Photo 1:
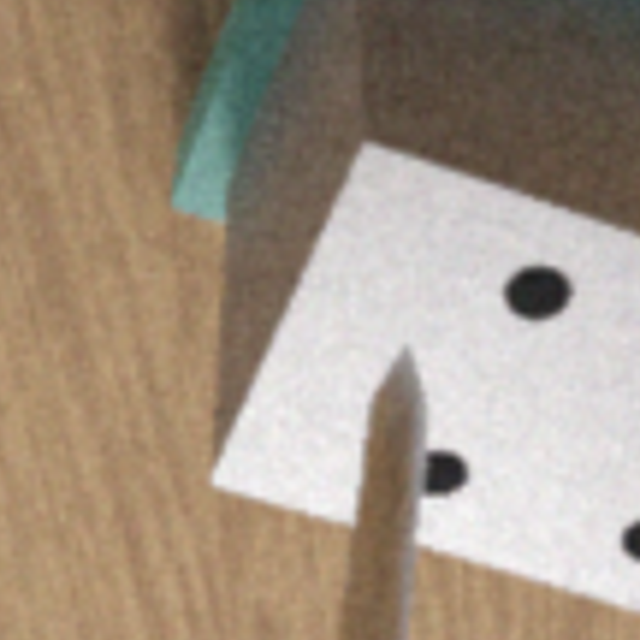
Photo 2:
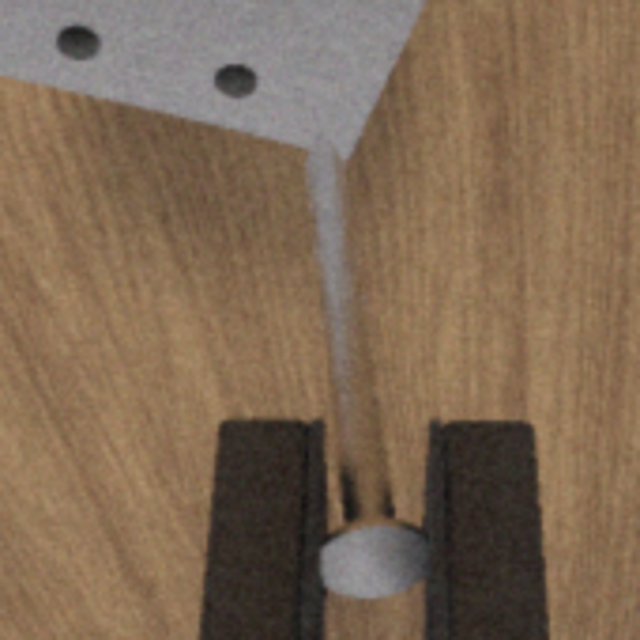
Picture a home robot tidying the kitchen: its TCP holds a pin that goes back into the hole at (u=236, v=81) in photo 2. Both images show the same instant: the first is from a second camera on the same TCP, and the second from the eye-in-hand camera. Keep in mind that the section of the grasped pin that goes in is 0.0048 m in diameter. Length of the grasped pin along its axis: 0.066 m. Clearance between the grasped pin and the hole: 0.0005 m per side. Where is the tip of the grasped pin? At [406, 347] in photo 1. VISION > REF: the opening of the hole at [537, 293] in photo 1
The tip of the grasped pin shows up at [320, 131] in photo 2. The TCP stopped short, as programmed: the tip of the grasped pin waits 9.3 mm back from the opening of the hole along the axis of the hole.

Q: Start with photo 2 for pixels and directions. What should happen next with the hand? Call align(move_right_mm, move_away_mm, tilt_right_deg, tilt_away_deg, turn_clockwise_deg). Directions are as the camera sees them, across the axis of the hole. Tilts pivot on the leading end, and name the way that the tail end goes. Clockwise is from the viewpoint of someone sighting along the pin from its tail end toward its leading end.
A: align(-11.1, 0.3, -5, 7, 0)
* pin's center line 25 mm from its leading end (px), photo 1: [378, 587]
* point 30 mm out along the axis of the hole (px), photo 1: [572, 535]
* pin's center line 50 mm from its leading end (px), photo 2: [358, 427]
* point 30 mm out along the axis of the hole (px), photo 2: [217, 245]
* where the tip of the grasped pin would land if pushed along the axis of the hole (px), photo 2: [322, 85]
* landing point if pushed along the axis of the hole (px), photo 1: [401, 280]
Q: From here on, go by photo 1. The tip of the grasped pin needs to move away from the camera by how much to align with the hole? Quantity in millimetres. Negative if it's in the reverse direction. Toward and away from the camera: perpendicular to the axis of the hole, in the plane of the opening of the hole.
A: 2.5
